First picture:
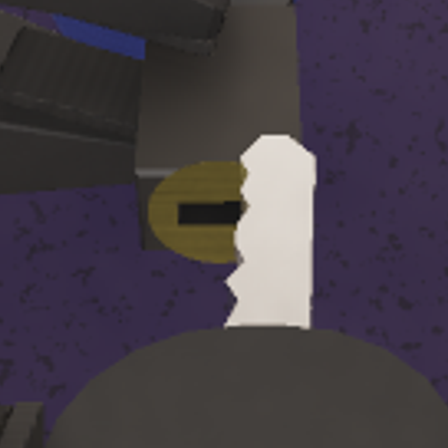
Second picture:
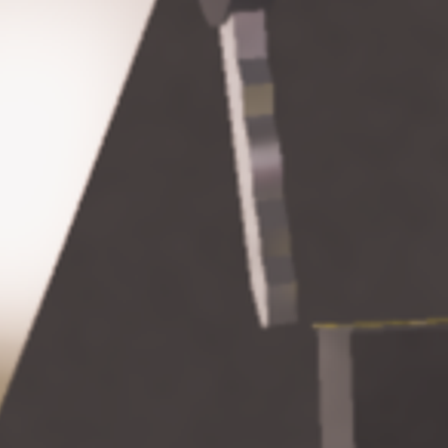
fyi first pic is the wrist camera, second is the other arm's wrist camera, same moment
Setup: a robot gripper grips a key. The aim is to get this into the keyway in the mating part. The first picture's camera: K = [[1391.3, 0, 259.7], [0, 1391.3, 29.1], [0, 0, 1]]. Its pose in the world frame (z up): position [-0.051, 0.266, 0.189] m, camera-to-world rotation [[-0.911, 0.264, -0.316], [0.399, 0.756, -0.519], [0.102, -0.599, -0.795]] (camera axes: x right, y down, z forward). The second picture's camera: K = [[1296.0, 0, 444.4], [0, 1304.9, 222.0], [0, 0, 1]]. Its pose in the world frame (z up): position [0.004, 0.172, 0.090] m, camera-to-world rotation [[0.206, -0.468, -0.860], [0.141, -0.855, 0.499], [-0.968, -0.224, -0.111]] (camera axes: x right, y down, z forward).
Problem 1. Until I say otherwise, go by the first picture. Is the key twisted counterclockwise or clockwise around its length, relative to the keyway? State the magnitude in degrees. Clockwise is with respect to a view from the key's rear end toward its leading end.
Counterclockwise, 3°

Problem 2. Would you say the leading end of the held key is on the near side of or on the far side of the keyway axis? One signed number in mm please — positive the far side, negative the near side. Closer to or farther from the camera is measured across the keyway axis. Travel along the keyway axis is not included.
-8.4

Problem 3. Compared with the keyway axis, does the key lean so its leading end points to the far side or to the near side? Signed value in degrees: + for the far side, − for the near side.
6

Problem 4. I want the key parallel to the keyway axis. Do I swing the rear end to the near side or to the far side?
Far side

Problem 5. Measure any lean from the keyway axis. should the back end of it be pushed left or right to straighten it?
right

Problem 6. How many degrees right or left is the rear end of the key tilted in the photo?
3° left.

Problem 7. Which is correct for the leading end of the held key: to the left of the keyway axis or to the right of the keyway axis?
Right

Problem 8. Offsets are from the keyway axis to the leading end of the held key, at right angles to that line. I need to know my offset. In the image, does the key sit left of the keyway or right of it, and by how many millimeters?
Right of it, 4.8 mm
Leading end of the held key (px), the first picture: x=275, y=146
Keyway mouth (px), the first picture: x=219, y=213
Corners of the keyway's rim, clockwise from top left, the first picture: x=176, y=201, x=262, y=200, x=262, y=224, x=178, y=225
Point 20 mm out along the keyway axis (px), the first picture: x=216, y=399
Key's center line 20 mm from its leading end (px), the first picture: x=264, y=313
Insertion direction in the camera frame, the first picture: [-0.01, -0.62, 0.79]
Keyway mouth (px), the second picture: x=400, y=323
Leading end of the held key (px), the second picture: x=279, y=323
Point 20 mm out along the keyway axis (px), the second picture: x=390, y=52
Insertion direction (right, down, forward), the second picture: [0.04, 1.00, -0.06]
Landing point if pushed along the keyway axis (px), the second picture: x=279, y=327
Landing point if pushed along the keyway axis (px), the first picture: x=275, y=143
